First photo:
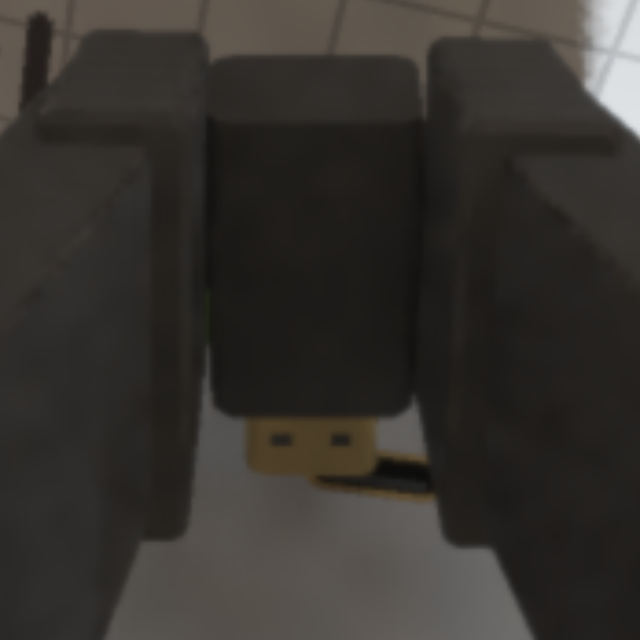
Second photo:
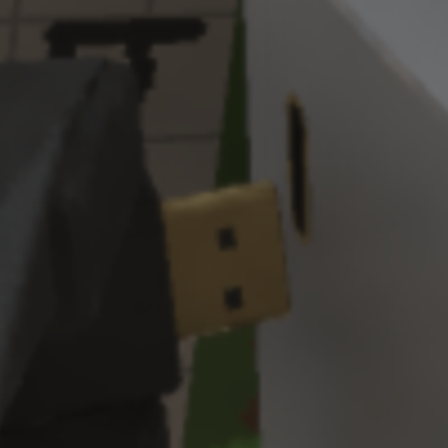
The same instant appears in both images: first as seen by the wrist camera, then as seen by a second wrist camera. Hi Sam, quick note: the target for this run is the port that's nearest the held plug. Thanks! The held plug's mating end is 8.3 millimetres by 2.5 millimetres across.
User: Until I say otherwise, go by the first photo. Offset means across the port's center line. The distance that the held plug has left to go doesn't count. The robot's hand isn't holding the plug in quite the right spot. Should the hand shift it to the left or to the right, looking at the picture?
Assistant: It should shift it to the right.
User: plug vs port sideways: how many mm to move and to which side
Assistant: 4.1 mm, right
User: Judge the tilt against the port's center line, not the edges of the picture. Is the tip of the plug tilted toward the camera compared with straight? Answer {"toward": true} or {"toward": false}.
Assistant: {"toward": true}
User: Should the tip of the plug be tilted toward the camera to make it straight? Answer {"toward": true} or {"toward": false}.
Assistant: {"toward": false}
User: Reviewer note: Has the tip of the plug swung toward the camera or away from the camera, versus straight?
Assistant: The tip has swung 6° toward the camera.
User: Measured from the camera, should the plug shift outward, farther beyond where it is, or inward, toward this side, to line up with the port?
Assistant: Outward
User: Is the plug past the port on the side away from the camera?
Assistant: No
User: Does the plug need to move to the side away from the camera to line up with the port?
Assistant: Yes
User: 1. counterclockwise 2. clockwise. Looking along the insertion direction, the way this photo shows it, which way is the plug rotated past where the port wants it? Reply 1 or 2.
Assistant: 1
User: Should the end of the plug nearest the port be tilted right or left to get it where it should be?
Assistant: left
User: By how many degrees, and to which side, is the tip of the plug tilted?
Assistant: 2° to the right
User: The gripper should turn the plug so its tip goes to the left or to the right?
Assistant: So the tip goes to the left.
